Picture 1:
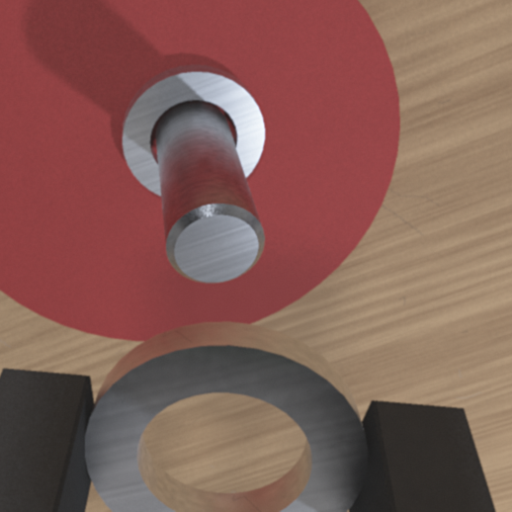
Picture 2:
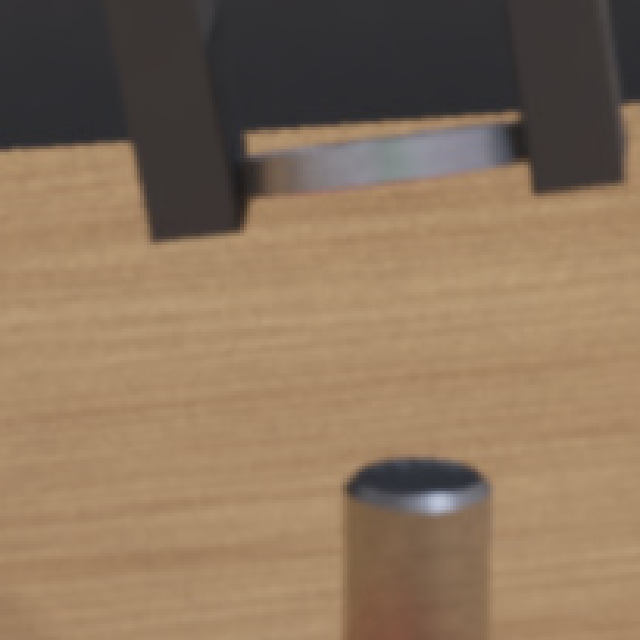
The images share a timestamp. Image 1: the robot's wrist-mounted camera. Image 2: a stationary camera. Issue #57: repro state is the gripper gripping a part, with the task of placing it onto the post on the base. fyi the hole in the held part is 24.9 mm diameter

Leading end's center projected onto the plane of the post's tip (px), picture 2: (386, 478)
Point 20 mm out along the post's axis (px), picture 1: (230, 316)
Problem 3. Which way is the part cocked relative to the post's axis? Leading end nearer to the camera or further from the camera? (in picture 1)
Further
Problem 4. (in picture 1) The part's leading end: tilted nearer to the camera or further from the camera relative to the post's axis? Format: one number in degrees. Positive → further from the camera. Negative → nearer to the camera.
14
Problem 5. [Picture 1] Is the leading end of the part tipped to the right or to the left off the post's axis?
Right
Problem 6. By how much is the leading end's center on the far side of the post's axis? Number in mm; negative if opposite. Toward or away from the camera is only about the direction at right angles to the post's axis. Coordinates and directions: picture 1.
0.8
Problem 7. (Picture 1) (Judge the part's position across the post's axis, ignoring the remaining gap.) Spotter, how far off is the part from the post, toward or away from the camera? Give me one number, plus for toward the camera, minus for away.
-0.8 mm
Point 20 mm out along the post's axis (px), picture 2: (419, 340)
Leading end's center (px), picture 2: (389, 180)
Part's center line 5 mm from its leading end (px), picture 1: (223, 458)
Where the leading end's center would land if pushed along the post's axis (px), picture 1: (195, 256)
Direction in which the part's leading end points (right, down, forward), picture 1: [0.07, -0.42, 0.91]
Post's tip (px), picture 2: (418, 475)
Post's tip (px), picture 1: (216, 250)
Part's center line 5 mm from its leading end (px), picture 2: (384, 144)
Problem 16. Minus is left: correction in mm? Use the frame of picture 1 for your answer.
4.5 mm
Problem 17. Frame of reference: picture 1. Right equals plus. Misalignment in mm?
-4.5 mm
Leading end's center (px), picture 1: (223, 433)
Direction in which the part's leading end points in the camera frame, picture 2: [0.13, 0.99, 0.09]
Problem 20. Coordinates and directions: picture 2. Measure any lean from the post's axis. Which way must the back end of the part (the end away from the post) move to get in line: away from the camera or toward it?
Toward it
